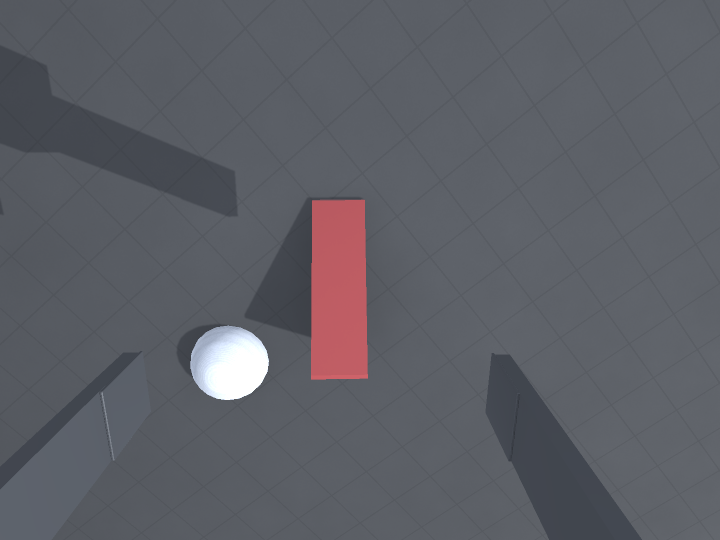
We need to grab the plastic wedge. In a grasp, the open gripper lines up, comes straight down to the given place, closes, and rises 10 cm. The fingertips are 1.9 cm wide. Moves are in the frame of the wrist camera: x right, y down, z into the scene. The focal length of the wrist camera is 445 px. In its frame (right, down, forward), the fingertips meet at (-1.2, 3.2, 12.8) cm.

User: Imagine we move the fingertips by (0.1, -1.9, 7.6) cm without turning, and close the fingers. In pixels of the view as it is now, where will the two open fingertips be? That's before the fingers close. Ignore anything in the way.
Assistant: (228, 297) and (442, 299)

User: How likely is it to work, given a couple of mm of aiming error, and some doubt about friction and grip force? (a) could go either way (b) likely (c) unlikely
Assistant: a

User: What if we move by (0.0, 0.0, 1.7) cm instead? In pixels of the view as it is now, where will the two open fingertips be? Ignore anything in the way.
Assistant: (172, 368) and (472, 369)

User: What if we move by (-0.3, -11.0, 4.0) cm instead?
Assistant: (189, 61) and (449, 65)

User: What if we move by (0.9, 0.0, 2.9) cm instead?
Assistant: (211, 361) and (489, 362)

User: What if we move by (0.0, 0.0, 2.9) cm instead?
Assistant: (186, 361) and (464, 362)

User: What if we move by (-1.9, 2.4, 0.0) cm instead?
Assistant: (79, 465) and (421, 465)

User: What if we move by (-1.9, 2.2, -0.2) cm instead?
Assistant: (74, 463) and (422, 463)

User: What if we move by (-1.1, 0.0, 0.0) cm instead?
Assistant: (110, 381) and (451, 383)
